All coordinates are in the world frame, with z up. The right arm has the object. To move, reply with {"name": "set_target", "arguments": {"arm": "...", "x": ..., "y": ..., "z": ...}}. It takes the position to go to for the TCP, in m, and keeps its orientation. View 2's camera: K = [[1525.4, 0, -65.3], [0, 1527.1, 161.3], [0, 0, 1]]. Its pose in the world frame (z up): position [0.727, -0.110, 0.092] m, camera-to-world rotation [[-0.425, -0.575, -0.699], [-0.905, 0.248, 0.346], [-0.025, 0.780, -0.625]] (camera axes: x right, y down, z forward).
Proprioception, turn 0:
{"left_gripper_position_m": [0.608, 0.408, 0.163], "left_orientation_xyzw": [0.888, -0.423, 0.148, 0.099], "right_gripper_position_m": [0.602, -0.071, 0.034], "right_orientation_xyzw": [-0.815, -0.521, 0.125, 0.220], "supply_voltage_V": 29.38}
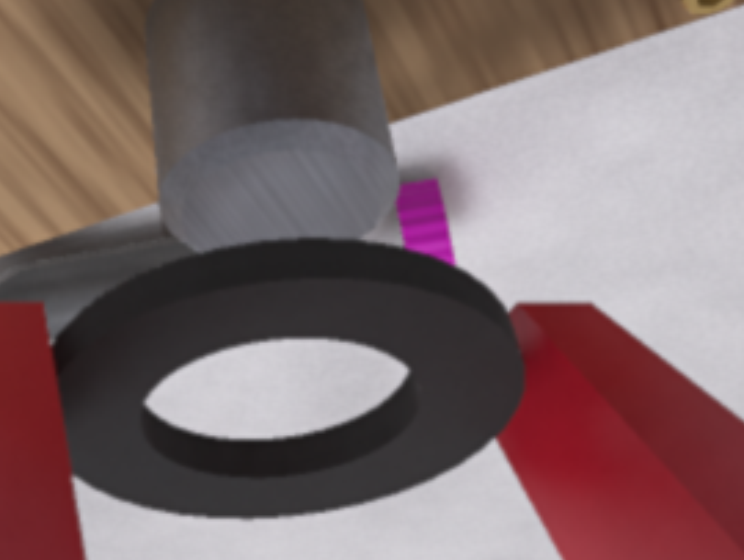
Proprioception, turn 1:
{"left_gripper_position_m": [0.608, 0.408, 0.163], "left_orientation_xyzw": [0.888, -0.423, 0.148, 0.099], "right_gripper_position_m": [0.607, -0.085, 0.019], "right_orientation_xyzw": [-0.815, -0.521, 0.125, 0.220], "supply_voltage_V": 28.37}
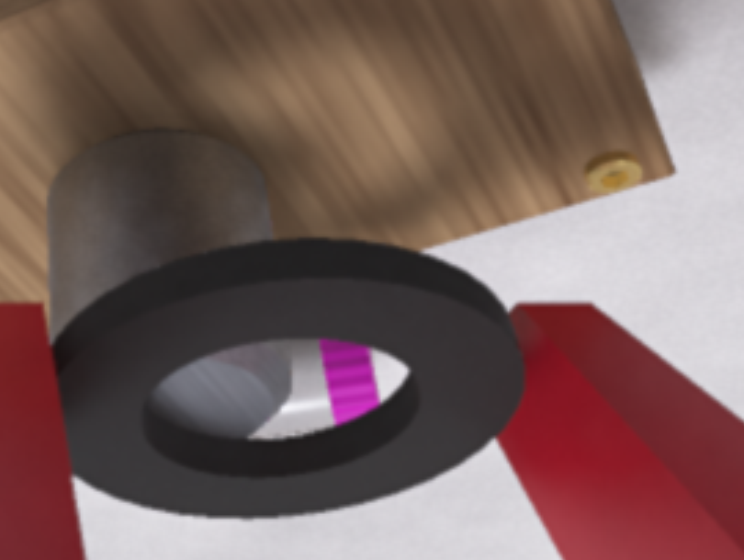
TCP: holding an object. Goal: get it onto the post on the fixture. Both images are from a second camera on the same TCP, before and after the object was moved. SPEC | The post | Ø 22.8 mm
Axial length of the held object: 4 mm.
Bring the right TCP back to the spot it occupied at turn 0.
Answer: {"name": "set_target", "arguments": {"arm": "right", "x": 0.602, "y": -0.071, "z": 0.034}}
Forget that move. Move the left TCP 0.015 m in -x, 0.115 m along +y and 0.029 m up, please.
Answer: {"name": "set_target", "arguments": {"arm": "left", "x": 0.593, "y": 0.523, "z": 0.192}}
